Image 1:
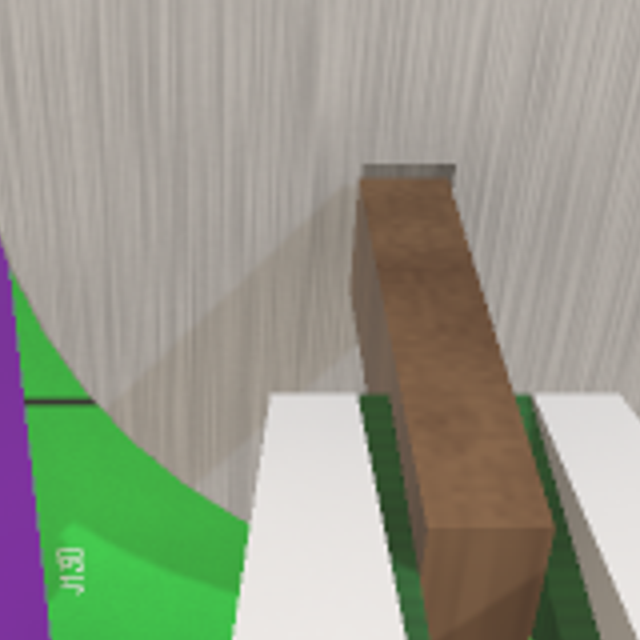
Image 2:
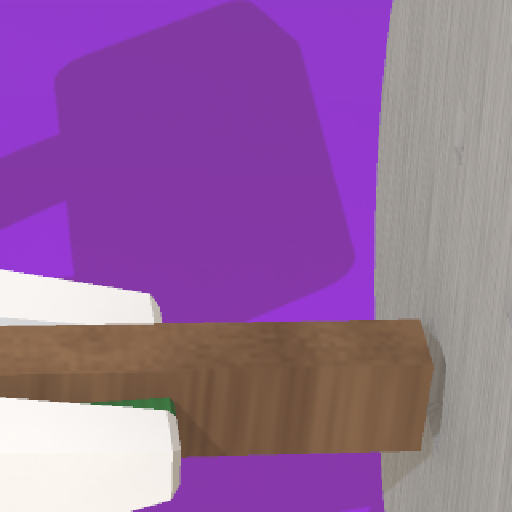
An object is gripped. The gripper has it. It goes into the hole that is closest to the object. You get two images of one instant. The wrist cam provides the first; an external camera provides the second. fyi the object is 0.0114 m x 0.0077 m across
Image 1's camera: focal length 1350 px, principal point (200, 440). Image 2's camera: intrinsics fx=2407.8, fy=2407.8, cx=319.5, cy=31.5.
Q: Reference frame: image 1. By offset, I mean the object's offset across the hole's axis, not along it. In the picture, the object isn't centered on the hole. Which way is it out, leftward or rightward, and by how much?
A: Leftward, 0.7 mm
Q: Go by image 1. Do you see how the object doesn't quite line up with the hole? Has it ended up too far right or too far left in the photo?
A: It's ended up too far left.
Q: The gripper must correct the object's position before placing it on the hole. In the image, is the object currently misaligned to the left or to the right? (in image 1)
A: To the left
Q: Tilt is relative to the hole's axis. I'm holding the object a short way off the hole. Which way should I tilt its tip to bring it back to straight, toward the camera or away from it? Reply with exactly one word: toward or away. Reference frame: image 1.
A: toward
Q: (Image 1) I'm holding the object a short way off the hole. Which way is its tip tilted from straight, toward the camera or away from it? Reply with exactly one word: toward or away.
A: away
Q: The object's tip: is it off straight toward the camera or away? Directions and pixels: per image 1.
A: Away, by 3°.
